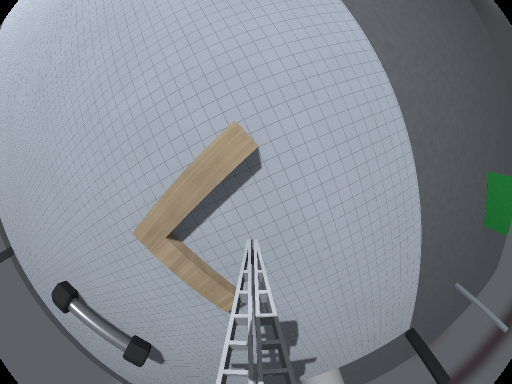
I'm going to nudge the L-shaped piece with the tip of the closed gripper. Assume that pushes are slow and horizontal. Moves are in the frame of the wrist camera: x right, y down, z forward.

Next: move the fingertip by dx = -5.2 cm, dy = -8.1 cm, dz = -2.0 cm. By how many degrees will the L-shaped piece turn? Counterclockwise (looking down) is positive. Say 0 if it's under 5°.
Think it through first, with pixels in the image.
The push goes from (252, 244) to (173, 128).
In the image, it goes mostly up.
The center of mass is at (191, 232).
The push's line passes right of the center of mass.
Pushing up, right of the center of mass, turns it counterclockwise.
Answer: 34

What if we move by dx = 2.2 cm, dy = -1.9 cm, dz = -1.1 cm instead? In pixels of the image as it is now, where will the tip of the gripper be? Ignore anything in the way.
(285, 220)
